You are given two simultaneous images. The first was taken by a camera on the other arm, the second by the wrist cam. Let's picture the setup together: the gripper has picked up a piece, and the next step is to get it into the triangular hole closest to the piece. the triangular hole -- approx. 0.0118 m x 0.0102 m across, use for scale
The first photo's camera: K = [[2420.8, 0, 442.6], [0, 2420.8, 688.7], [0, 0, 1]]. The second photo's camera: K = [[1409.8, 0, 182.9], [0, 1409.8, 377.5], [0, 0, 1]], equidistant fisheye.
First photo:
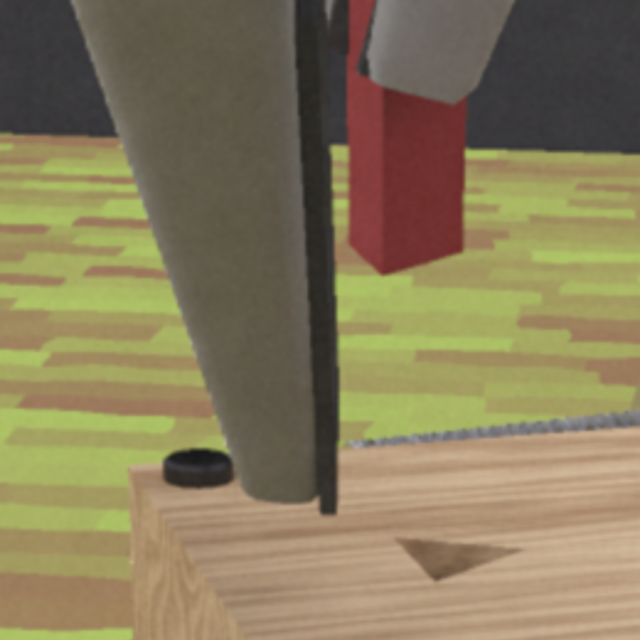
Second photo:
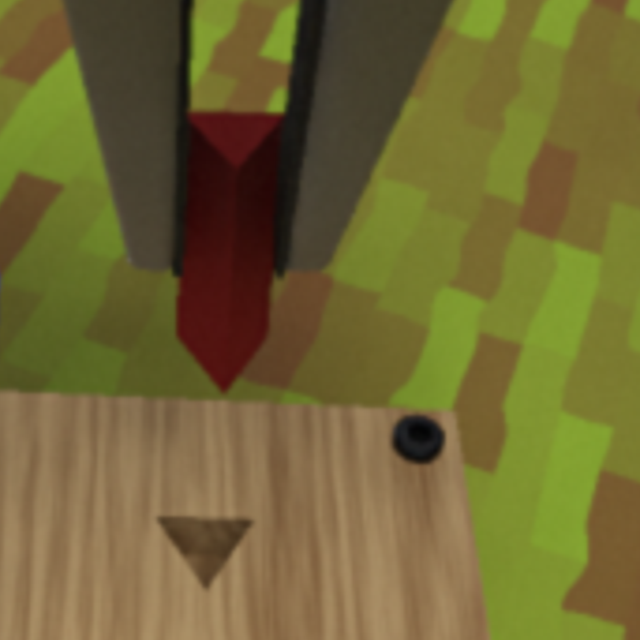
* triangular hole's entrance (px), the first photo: [451, 555]
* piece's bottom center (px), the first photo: [397, 257]
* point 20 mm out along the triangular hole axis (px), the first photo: [457, 323]
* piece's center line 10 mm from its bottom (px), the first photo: [398, 132]
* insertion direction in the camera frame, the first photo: [-0.02, 0.92, 0.38]
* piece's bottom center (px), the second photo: [222, 356]
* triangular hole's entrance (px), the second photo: [205, 541]
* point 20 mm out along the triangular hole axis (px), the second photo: [222, 431]
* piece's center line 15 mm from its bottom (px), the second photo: [228, 246]
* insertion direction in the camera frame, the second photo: [-0.07, 0.66, 0.75]
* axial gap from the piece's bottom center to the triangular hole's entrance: 26 mm
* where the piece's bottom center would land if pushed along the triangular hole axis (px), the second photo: [201, 504]
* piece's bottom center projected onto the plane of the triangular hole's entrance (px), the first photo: [393, 562]

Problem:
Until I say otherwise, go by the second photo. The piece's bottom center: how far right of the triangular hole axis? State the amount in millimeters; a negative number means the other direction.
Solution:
-1

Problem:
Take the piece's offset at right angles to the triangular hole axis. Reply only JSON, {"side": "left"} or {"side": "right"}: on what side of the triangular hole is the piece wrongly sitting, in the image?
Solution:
{"side": "left"}

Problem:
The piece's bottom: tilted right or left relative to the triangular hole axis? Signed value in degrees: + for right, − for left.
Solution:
3.5

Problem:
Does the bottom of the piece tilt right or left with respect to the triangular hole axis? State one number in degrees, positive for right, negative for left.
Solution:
3.5

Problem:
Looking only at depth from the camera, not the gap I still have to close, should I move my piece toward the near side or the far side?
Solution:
Toward the near side.

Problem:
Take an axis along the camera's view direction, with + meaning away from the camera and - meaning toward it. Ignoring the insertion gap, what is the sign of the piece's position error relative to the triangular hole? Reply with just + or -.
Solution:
+

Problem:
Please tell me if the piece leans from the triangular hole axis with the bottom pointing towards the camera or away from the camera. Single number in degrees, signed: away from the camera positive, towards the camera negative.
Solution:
-1.0

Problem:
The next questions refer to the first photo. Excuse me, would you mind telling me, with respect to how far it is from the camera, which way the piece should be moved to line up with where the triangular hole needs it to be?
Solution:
Farther from the camera

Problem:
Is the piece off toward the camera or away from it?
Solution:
toward
